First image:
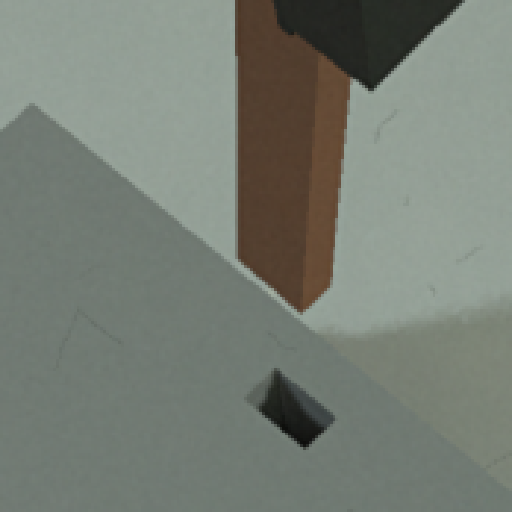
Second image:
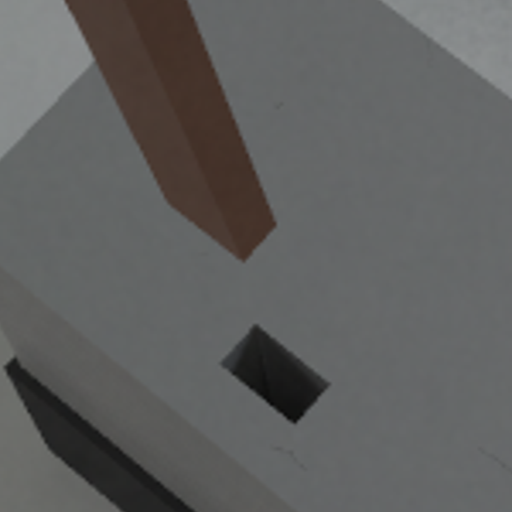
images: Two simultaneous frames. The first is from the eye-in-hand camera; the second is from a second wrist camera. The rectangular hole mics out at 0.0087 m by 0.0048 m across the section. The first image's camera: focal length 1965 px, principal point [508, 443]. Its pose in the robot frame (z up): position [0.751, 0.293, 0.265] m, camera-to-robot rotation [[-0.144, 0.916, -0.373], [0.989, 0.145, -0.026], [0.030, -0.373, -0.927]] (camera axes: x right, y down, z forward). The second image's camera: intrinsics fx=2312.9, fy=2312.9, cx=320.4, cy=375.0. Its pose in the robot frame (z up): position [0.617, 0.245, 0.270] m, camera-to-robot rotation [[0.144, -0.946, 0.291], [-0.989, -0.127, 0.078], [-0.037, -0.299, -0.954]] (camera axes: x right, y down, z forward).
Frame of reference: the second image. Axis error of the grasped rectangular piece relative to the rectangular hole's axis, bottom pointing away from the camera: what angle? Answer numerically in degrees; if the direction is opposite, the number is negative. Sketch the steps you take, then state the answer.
Bottom at [222, 214]
30 mm back along its center line: [138, 29]
If it were straight, that would be at [184, 36]
The difference has a component of 16.7 px away from the camera
At about 14.73 px/mm, that's 16.7 / 14.73 = 1.1 mm
Its rear end leans asin(1.1 / 30) = 2° that way, so its bottom points toward the camera
Final answer: -2
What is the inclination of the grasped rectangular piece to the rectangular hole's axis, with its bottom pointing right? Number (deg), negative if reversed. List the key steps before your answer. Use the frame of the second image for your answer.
Bottom at [222, 214]
30 mm back along its center line: [138, 29]
If it were straight, that would be at [184, 36]
The difference has a component of 44.1 px left
At about 16.26 px/mm, that's 44.1 / 16.26 = 2.7 mm
Its rear end leans asin(2.7 / 30) = 5° that way, so its bottom points right
Final answer: 5
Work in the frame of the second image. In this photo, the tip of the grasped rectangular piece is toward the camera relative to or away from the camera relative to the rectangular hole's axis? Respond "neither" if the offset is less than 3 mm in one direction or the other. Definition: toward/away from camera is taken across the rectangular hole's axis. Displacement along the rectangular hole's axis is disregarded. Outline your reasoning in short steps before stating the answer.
The second image: bottom at [222, 214], rectangular hole at [275, 374]
The first image: bottom at [283, 273], rectangular hole at [290, 408]
Let g be the gap along the axis, d the offset away from the second image's camera, and s the offset to the right in the second image
s ≈ -1.7 mm
In the second image it looks 12.3 mm out along the axis: 0.3 g + 0.95 d + 0.01 s = 12.3
In the first image it looks 11.7 mm out along the axis: 0.4 g - 0.92 d + 0.01 s = 11.7
Solving: g = 34.2 mm, d = 2.2 mm
Final answer: neither
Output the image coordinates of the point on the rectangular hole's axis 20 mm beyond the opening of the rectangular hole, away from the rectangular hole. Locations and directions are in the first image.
[274, 326]
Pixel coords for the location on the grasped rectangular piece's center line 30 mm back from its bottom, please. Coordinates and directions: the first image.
[292, 96]
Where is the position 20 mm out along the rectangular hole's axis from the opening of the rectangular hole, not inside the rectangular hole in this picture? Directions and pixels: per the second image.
[261, 298]
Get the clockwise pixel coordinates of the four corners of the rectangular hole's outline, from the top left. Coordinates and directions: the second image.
[255, 323], [330, 384], [294, 425], [219, 363]
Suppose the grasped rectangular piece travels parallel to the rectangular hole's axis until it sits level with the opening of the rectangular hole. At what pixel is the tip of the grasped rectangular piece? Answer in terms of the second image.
[252, 356]
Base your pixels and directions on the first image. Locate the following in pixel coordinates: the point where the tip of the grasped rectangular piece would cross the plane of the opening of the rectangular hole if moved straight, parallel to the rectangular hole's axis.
[309, 423]
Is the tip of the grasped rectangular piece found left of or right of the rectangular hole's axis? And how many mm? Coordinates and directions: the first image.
right, 1.6 mm
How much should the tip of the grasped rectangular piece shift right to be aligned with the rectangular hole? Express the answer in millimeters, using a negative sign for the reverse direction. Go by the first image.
-1.6
